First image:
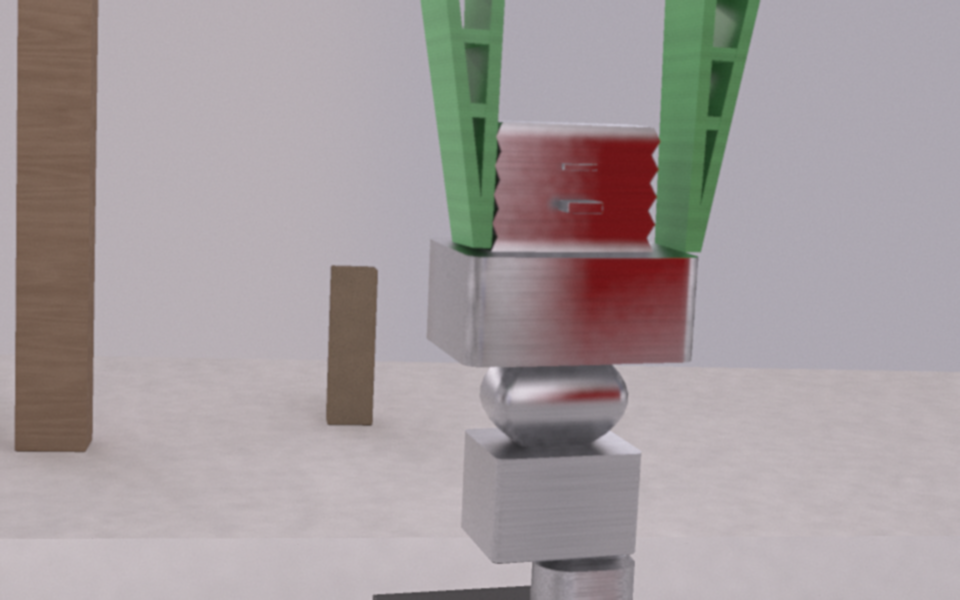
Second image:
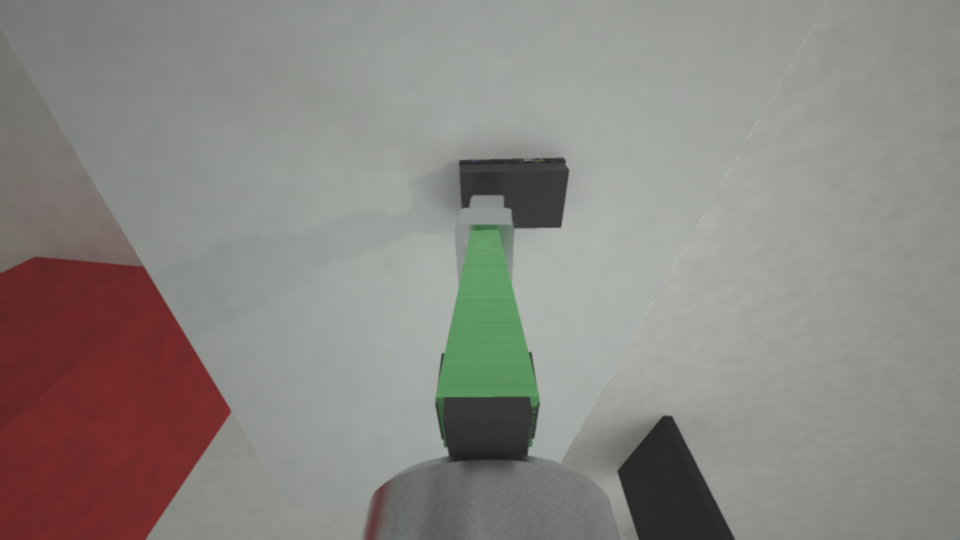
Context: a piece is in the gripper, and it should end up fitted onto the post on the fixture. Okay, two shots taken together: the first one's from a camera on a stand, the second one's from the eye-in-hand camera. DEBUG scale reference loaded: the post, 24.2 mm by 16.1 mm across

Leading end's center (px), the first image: (546, 540)
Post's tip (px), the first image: (584, 552)
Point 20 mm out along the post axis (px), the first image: (588, 467)
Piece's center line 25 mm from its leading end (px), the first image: (551, 434)
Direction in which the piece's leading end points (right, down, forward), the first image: [-0.04, 0.99, 0.16]
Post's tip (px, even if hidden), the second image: (484, 224)
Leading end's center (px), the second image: (487, 216)
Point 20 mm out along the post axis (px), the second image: (484, 236)
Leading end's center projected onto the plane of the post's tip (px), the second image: (487, 214)
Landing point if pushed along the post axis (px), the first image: (545, 549)
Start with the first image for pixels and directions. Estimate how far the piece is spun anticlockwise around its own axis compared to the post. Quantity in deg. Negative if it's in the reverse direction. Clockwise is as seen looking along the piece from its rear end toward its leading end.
0
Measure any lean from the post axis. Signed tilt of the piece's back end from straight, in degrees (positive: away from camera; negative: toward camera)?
-3°
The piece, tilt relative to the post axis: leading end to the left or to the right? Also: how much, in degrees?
0°
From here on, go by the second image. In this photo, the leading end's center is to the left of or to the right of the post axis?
Right
